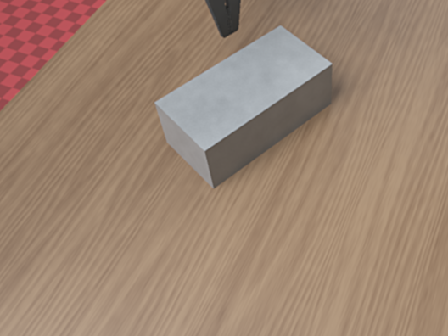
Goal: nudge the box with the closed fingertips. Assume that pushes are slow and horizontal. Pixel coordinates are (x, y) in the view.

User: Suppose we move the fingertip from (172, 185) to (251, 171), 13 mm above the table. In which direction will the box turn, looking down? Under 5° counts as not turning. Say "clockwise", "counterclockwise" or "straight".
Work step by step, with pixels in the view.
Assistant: In the view, it goes mostly right.
The center of mass is at (248, 103). Projected to the push's height, it's at (250, 112).
The push's line passes below the center of mass.
Pushing right, below the center of mass, turns it counterclockwise.
Answer: counterclockwise
